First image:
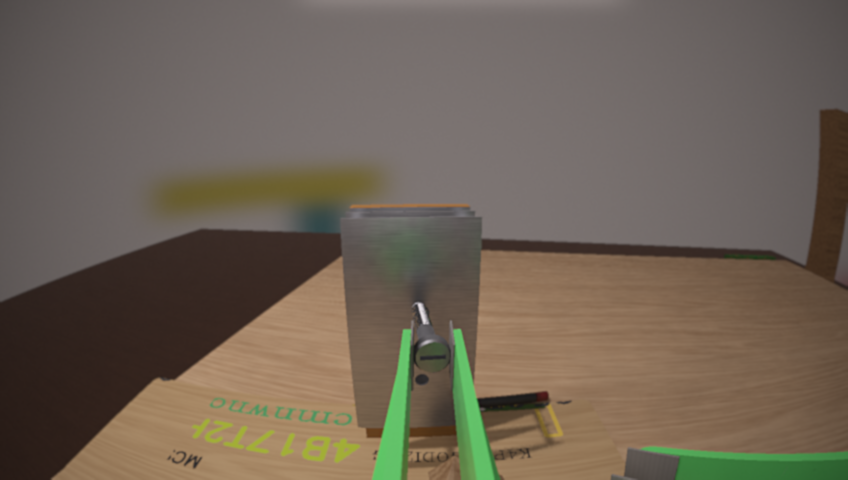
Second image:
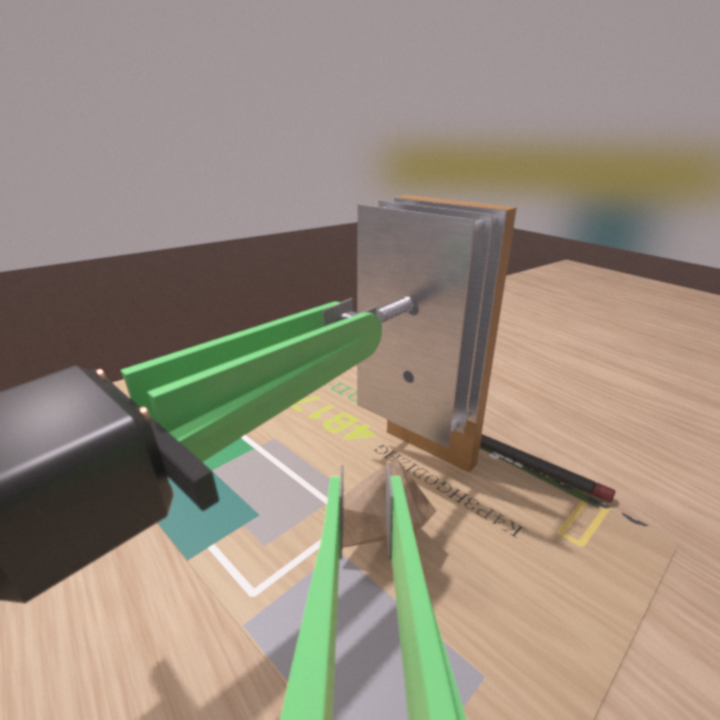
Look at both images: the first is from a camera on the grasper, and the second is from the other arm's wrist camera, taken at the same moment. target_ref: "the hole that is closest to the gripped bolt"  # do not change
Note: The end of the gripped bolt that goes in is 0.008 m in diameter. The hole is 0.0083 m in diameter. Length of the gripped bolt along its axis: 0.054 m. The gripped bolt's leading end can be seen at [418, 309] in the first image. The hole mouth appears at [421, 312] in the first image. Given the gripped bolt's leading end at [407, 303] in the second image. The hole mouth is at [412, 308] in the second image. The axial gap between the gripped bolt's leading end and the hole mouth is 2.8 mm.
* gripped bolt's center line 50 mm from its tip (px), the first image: [431, 352]
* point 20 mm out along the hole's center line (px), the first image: [423, 329]
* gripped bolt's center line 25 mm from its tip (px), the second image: [382, 314]
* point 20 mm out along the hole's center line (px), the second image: [391, 319]
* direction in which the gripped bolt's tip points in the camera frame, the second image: [0.61, -0.33, 0.72]
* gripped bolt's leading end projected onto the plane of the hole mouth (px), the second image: [410, 302]
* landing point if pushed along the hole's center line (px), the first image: [418, 307]

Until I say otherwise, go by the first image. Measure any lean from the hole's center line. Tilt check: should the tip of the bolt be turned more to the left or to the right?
right
